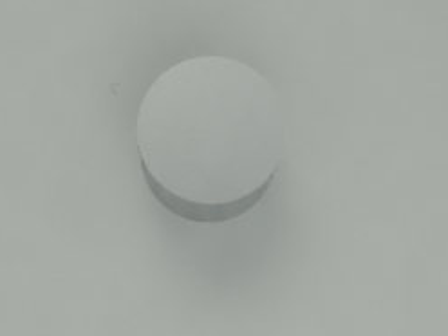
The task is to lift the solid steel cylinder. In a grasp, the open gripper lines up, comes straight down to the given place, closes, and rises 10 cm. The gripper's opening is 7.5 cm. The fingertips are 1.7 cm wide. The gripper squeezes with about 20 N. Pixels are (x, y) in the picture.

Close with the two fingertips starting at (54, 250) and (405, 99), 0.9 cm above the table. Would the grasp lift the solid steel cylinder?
Yes.
